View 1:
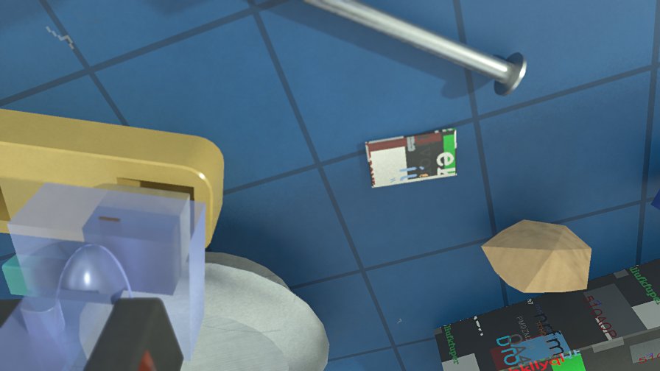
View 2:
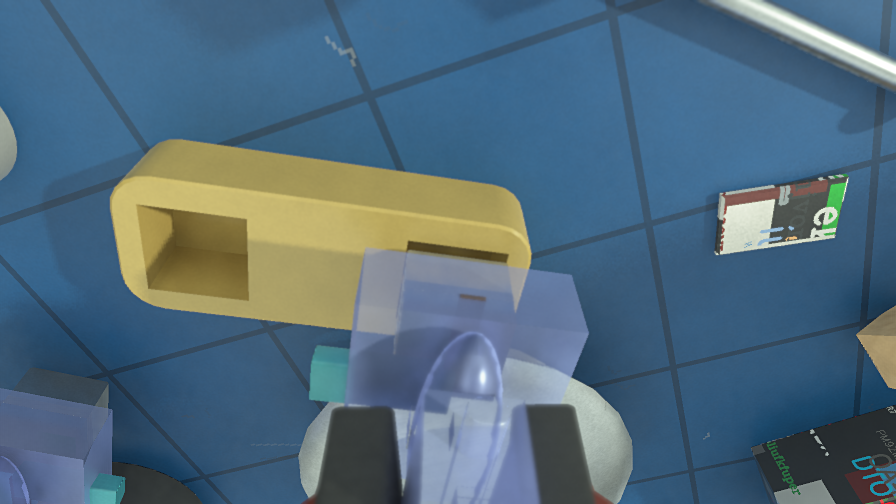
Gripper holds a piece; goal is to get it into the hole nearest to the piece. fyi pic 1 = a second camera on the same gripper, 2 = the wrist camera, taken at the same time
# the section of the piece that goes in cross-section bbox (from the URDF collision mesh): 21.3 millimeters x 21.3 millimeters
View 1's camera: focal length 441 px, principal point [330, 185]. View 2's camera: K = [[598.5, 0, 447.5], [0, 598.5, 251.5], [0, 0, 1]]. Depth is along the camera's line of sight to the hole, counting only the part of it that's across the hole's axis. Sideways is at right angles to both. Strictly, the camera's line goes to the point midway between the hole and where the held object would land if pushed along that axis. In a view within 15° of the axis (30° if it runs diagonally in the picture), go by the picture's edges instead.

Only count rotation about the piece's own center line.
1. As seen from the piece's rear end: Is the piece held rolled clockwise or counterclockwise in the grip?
clockwise
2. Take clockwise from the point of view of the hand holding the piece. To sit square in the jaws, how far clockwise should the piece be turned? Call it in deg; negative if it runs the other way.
-10
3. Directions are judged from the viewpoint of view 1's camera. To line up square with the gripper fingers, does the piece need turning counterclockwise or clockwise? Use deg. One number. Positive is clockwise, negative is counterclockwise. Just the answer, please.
-10
